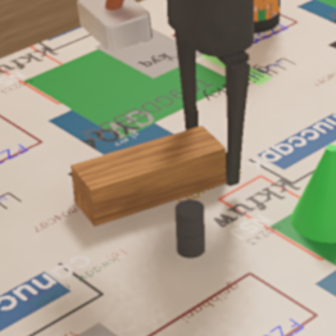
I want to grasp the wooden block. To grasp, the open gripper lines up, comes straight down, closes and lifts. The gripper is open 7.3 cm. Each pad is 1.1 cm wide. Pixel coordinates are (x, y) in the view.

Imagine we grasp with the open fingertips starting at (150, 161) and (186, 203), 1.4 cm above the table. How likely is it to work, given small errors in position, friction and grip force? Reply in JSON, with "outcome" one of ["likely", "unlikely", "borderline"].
{"outcome": "likely"}
